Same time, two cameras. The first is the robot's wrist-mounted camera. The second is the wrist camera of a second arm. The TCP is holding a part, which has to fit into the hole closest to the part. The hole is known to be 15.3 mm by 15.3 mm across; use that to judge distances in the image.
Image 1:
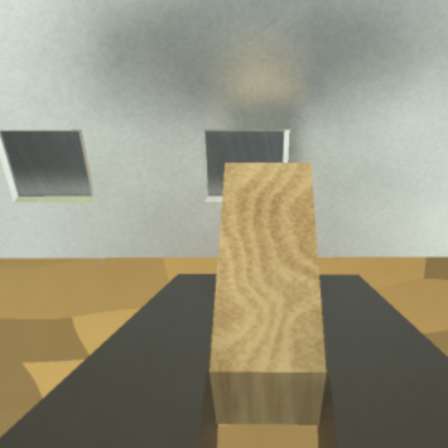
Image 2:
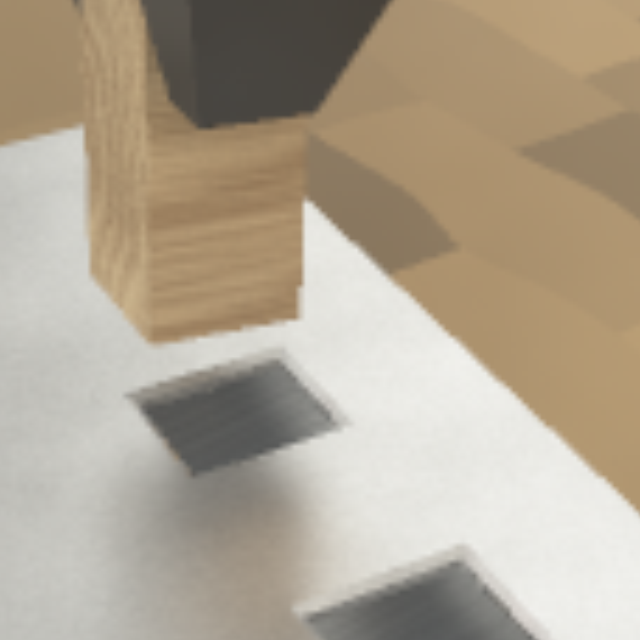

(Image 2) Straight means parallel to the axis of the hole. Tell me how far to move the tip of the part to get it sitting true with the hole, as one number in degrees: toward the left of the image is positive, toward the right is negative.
-8°
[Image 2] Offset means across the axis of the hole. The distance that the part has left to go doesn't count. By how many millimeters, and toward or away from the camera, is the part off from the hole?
3.7 mm away from the camera.
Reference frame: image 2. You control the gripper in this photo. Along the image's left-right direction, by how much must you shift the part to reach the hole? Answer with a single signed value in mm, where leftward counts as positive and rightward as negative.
-2.5 mm
